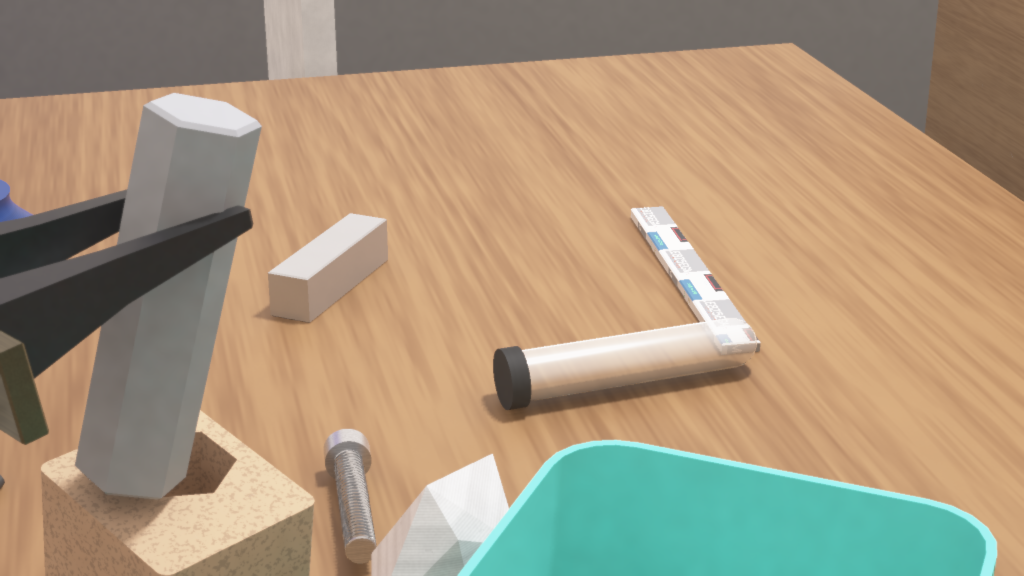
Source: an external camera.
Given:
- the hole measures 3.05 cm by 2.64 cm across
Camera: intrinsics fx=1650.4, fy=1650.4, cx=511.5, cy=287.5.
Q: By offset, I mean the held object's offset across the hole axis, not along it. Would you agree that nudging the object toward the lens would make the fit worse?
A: Yes
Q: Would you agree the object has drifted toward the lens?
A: Yes
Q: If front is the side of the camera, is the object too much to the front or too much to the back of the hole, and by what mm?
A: Too much to the front, 10 mm.
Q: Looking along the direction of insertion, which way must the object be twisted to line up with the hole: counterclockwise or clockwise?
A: counterclockwise
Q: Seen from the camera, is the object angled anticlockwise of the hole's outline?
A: No
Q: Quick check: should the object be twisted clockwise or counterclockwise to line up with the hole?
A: counterclockwise
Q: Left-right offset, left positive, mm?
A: 12 mm
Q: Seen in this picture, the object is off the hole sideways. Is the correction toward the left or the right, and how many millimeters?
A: Toward the right, 12 mm
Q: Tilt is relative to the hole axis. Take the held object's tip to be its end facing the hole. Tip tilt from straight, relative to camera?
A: 9° toward the camera.
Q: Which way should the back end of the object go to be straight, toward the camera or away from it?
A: Toward the camera, by 9°.
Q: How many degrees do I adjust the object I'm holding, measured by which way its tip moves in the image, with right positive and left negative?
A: 10°
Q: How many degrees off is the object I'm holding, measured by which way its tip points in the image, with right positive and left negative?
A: -10°
